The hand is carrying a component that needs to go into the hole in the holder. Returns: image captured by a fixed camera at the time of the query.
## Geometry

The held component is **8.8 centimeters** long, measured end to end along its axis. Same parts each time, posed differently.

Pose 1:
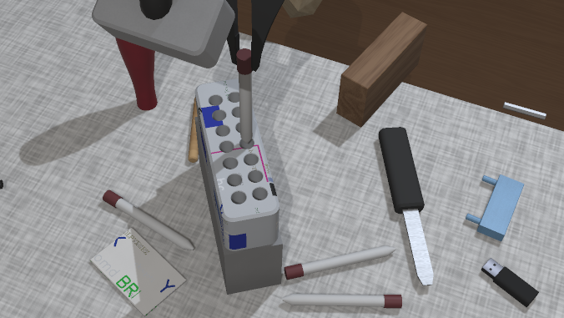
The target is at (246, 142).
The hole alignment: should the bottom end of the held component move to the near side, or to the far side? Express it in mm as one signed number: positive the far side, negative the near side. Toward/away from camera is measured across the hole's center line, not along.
0
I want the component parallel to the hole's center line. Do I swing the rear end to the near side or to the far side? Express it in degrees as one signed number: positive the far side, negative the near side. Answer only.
0
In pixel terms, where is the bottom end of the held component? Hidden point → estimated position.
(246, 142)
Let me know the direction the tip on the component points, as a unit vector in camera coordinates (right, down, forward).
[-0.02, 0.60, 0.80]

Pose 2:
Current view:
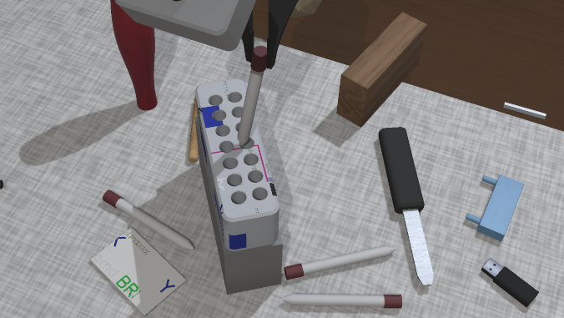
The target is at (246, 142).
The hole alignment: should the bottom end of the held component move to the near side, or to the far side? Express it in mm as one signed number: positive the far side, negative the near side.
+2
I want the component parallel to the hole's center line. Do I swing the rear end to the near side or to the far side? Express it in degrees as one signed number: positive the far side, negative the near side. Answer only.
-3
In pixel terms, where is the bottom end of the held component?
(241, 144)
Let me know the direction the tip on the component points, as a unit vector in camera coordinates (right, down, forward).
[-0.17, 0.65, 0.74]

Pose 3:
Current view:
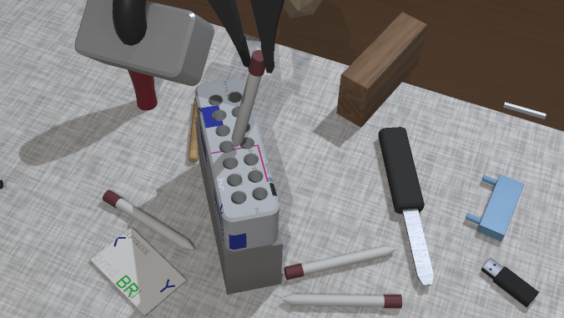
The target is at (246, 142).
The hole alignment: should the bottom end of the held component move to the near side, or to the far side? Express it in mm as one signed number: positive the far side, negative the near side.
+4
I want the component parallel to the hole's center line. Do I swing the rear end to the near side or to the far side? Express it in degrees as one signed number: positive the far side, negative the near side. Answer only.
-2
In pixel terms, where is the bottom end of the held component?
(235, 146)
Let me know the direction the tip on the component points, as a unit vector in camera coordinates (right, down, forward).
[-0.21, 0.62, 0.75]
